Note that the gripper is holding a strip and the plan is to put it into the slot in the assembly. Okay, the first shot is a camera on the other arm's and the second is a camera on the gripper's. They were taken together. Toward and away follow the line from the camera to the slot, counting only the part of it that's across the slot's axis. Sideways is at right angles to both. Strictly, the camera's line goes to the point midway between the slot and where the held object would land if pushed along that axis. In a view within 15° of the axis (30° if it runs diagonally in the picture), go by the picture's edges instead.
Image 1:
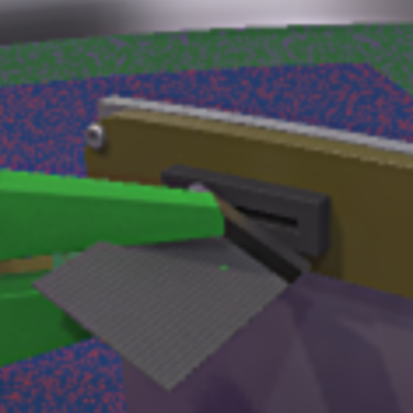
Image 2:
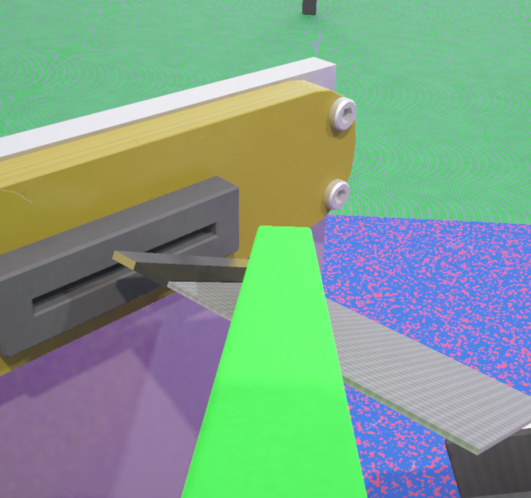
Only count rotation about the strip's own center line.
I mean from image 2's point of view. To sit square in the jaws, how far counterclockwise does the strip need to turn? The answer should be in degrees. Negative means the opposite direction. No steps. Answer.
27.4
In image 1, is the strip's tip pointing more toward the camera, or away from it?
Away
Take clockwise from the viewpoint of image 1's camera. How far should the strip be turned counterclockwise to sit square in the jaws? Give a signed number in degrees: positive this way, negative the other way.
27.4
